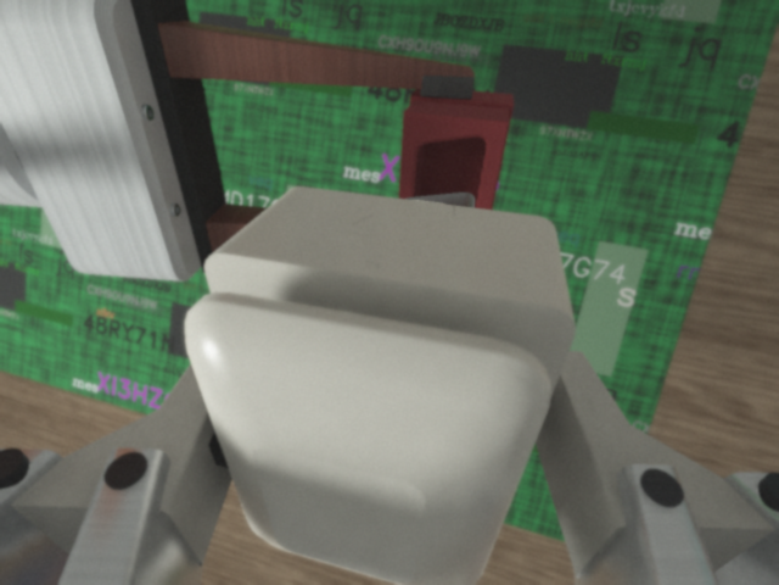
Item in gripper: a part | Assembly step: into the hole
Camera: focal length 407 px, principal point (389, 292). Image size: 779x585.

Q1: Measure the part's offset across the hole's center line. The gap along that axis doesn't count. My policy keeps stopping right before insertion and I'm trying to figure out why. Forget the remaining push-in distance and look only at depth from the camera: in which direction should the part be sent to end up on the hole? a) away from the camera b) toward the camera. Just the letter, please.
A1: b

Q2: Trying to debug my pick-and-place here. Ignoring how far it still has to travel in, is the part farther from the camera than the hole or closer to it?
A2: Farther
